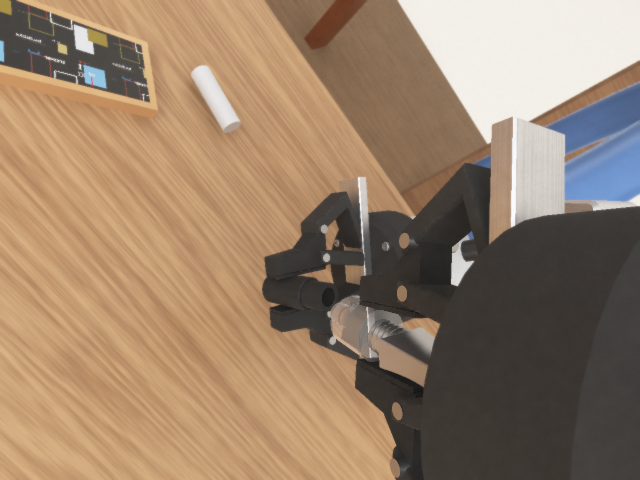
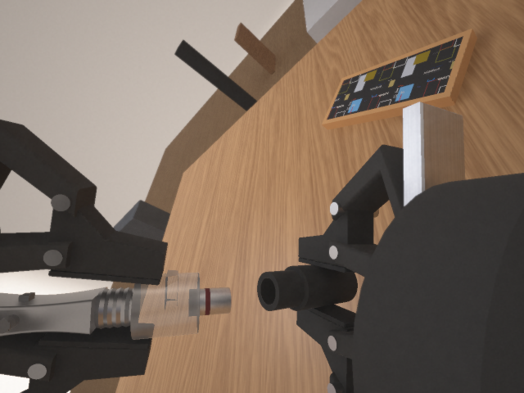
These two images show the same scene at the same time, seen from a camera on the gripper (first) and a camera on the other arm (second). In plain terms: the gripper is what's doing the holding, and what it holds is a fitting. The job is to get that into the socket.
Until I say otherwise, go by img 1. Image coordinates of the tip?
(338, 312)
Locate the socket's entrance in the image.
(328, 297)
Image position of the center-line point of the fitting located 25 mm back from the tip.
(373, 331)
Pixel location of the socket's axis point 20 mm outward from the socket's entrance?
(364, 303)
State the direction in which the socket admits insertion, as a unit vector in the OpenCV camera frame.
[-0.72, -0.02, 0.69]
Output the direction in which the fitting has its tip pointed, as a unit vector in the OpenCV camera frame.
[-0.45, -0.09, 0.89]
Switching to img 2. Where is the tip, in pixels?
(229, 300)
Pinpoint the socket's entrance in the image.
(267, 291)
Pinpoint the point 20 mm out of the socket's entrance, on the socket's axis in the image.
(216, 297)
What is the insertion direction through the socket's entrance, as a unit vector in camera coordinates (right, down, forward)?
[0.82, 0.09, 0.57]
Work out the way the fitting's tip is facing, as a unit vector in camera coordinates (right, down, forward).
[0.96, 0.03, 0.26]
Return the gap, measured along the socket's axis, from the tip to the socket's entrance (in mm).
11.4
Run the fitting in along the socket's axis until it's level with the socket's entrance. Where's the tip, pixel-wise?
(256, 296)
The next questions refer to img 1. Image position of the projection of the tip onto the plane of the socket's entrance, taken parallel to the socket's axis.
(319, 308)
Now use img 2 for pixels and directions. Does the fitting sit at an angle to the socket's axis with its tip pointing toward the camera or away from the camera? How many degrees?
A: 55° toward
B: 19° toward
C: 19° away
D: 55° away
B
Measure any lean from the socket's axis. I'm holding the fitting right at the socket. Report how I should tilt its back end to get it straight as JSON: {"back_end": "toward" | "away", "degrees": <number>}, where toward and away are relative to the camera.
{"back_end": "toward", "degrees": 19}
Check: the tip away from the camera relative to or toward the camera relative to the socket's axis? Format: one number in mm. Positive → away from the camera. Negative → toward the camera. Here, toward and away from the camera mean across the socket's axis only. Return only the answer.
7.3
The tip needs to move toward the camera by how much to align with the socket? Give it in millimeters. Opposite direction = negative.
7.3
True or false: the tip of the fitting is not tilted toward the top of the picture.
True
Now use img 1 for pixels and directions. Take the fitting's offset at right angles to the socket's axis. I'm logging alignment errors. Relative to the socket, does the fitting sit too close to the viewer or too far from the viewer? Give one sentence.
It sits too close to the viewer.
